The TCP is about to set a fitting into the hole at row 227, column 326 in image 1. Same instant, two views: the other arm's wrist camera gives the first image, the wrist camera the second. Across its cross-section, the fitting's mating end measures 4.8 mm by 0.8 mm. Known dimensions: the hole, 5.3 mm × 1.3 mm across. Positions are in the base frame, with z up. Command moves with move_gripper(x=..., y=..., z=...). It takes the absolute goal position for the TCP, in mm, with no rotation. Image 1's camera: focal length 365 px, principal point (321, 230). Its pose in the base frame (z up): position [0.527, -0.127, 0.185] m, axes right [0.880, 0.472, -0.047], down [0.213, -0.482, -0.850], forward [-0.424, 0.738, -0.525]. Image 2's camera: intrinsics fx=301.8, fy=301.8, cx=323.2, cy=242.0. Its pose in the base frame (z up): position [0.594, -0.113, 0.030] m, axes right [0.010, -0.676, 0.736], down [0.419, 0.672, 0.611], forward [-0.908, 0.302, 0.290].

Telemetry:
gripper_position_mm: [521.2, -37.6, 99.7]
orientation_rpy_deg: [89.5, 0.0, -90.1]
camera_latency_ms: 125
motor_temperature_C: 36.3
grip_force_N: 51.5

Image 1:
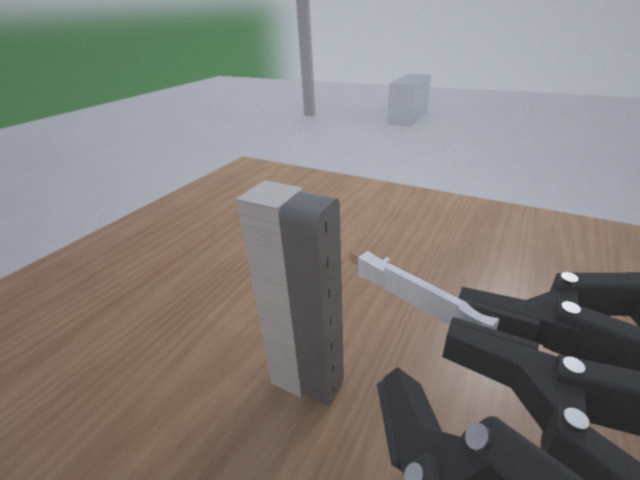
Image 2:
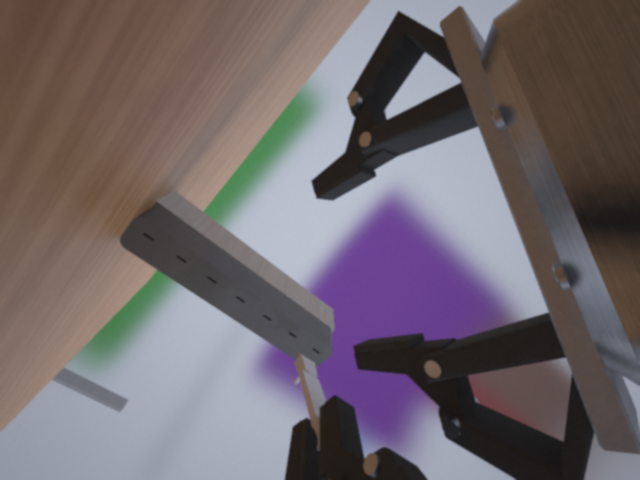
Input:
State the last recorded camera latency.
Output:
125 ms
